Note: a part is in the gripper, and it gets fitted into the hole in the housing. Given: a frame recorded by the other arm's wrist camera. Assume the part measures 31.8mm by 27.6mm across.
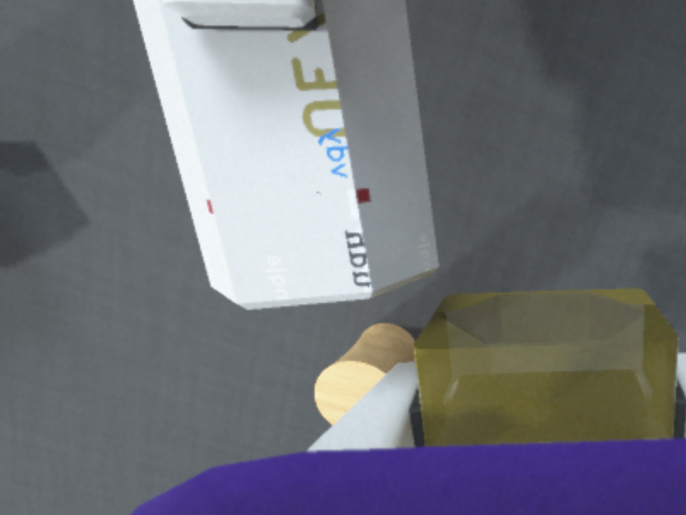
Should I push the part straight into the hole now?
No. Turn the part 8° clockwise, as seen from its tail end. Move the part 32.3 mm right and 2.9 mm farther from the camera. Then slide it straight in.
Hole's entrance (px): (545, 313)
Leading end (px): (329, 283)
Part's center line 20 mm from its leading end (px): (299, 134)
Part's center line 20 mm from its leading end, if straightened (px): (304, 134)
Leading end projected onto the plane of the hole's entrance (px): (338, 335)
